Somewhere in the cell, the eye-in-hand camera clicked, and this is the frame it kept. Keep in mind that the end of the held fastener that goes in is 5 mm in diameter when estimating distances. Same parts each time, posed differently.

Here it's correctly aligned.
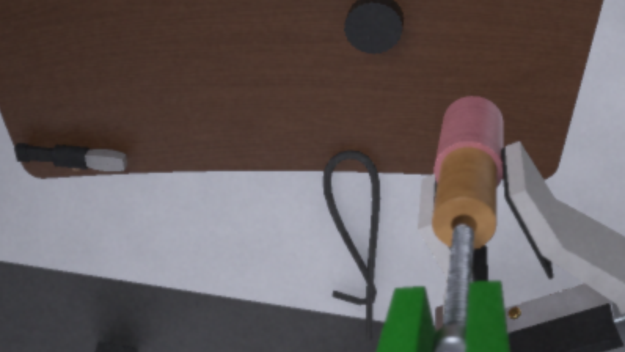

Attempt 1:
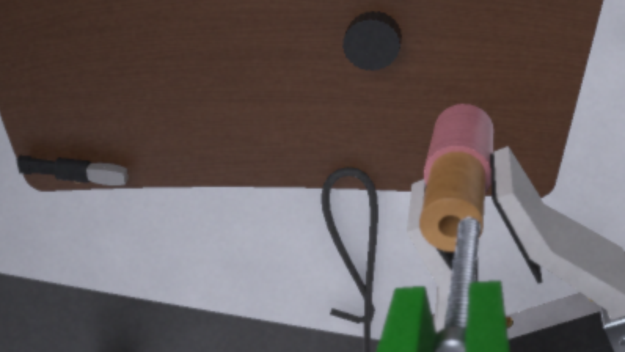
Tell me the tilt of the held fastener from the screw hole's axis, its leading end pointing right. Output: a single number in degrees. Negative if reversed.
1

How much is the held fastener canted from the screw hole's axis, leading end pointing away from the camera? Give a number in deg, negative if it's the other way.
-7

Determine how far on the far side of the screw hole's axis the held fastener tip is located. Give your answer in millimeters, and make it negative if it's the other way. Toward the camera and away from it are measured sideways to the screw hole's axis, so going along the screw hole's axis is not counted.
-4
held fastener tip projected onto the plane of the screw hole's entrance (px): x=470, y=215
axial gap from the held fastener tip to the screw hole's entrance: 4 mm

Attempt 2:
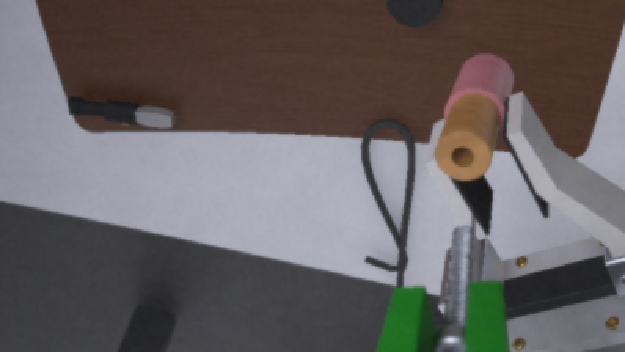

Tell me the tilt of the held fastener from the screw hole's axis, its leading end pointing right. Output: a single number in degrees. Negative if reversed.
-5

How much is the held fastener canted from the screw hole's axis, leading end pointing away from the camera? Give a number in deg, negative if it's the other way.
2

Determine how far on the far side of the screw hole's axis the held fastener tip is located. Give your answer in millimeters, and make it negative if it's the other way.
3
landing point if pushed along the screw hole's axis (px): x=478, y=170
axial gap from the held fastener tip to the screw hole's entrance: 27 mm

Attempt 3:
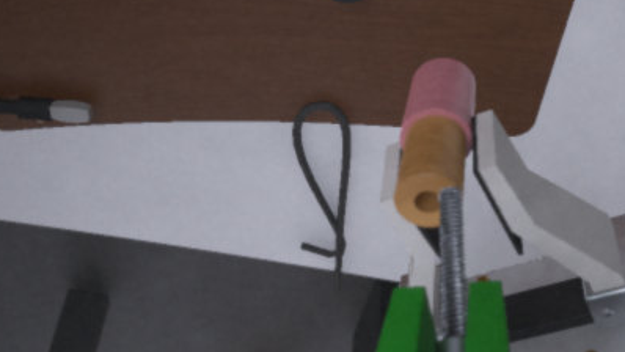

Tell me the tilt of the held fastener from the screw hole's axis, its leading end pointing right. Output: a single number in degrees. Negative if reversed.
-6

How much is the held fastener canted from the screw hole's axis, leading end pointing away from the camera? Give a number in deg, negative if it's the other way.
-20

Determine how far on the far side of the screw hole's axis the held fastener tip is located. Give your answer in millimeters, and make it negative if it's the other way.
-4
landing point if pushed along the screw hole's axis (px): x=451, y=189
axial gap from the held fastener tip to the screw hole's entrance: 1 mm

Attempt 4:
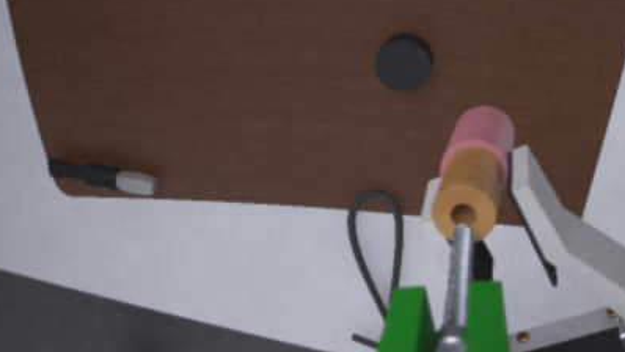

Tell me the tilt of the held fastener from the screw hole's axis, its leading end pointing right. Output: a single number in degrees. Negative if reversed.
-5

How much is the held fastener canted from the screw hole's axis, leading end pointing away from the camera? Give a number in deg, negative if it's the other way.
-6

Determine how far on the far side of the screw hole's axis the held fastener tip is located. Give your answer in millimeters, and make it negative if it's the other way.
3
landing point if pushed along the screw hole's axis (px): x=464, y=227
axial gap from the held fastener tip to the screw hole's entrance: 2 mm

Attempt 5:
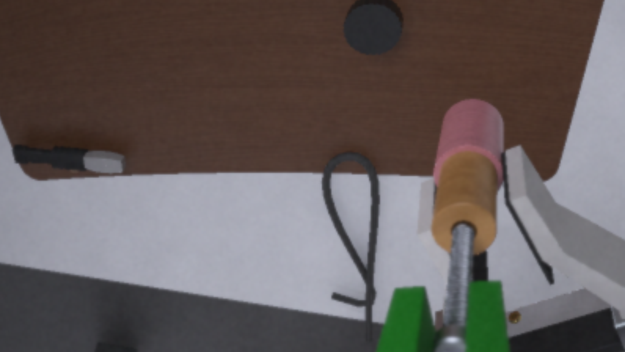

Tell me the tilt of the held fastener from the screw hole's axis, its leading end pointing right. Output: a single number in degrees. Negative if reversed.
0

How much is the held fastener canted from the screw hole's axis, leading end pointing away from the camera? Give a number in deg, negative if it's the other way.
0

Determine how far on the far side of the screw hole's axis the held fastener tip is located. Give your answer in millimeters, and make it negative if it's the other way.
0
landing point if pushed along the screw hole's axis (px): x=463, y=231
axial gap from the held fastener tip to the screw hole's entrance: 1 mm

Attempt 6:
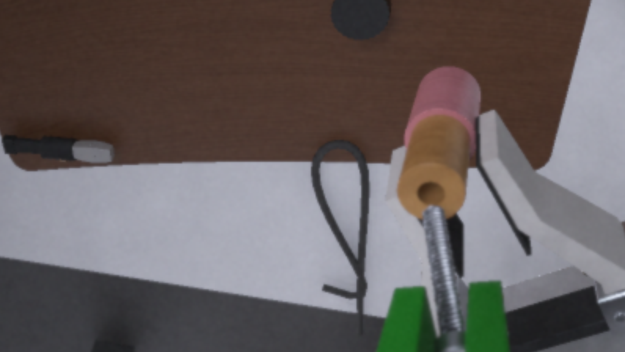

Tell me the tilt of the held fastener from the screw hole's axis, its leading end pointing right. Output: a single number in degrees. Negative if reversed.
-13

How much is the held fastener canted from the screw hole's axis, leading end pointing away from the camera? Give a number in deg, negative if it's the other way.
-11

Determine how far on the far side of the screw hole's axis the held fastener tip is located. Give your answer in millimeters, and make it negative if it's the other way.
4
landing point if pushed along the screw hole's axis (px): x=433, y=210
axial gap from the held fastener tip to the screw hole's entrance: 1 mm

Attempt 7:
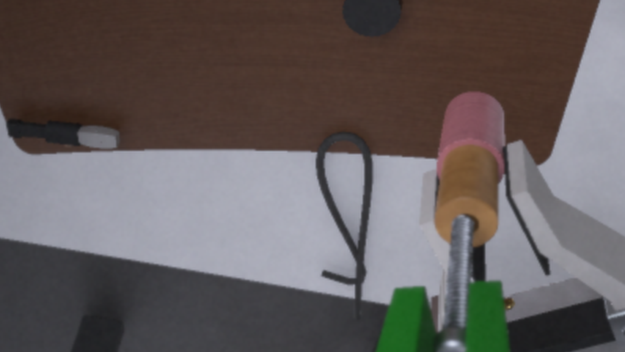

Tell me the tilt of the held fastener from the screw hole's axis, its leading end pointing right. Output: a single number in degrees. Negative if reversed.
0

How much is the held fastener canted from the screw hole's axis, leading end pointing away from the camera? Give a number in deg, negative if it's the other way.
-3

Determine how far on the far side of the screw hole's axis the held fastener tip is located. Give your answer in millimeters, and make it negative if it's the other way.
-4
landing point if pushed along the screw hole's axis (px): x=464, y=209
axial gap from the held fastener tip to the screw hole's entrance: 5 mm
